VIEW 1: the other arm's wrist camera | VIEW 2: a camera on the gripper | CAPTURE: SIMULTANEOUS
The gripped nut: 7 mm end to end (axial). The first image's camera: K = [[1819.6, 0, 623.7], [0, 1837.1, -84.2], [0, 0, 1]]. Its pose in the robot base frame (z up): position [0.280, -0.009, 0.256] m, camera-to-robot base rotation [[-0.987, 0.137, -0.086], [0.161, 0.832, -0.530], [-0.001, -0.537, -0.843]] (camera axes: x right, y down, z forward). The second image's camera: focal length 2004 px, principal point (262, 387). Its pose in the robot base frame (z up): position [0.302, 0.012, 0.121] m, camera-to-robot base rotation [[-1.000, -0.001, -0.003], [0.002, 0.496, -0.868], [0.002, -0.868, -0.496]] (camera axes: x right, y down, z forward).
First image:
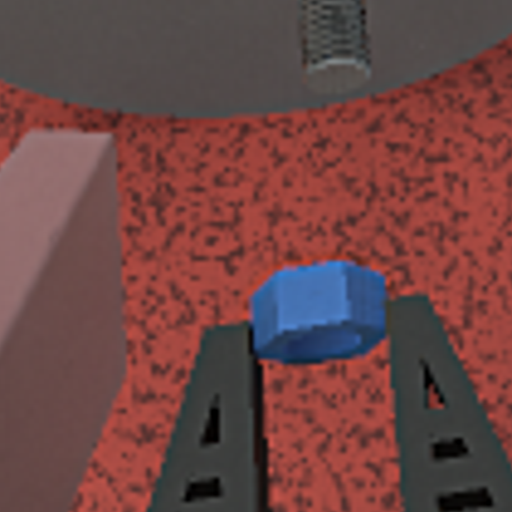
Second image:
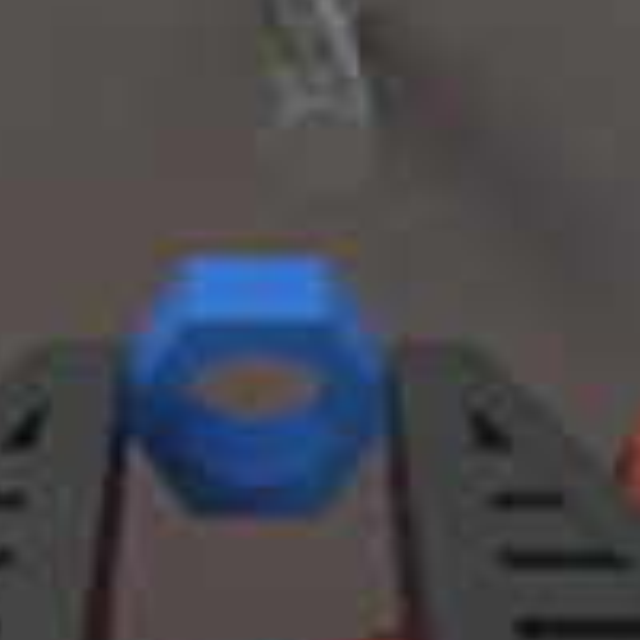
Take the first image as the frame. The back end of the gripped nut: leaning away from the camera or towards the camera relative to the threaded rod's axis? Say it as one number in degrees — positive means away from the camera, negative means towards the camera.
2
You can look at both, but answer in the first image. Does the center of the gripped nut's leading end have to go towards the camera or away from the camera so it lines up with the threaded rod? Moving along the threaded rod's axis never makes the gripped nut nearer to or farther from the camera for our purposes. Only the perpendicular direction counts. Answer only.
Towards
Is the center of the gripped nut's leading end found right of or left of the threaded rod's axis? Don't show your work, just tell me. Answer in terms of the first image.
Left
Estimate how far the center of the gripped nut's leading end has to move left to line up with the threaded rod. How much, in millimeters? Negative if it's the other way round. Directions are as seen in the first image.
-4.1
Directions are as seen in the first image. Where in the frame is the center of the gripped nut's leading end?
(317, 284)
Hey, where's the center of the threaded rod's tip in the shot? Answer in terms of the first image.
(337, 78)
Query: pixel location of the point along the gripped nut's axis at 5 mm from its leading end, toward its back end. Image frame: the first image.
(321, 328)
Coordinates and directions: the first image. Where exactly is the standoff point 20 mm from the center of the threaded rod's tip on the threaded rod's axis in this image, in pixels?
(351, 239)
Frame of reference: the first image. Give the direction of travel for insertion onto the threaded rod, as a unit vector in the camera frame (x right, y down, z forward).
[-0.16, -0.83, 0.53]
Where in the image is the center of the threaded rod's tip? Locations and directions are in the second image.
(321, 157)
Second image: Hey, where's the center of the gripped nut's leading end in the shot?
(255, 356)
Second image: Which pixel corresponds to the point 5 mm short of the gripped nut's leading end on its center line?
(256, 403)
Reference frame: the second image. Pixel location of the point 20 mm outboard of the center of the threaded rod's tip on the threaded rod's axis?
(331, 294)
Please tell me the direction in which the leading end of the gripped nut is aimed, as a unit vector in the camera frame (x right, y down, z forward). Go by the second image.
[-0.01, -0.53, 0.85]
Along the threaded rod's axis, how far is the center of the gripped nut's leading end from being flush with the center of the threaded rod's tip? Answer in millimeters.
23.7 mm
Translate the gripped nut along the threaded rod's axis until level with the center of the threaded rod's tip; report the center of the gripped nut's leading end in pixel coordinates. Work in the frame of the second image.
(255, 186)
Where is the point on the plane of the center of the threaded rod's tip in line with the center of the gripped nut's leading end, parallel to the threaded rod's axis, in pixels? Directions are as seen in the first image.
(302, 92)
